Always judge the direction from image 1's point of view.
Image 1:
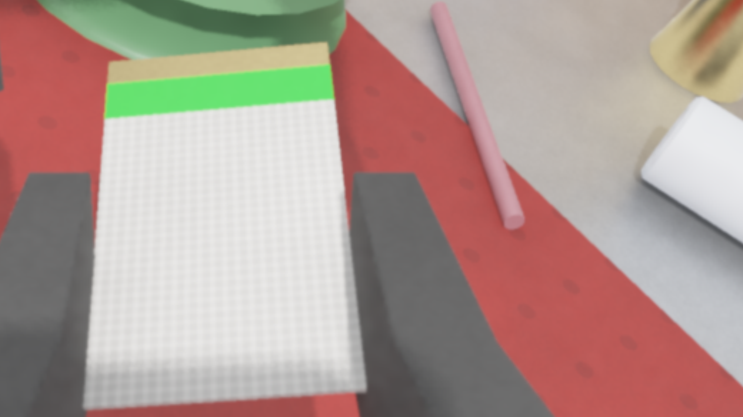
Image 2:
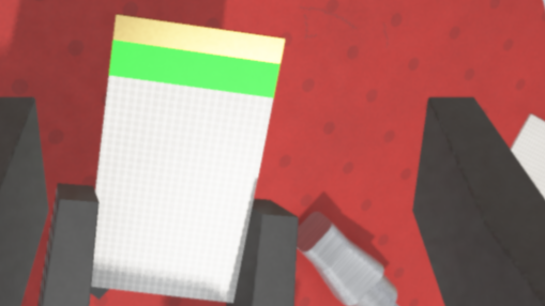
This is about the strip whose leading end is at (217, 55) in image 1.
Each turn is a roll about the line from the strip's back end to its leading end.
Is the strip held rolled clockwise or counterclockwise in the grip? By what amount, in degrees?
7° counterclockwise
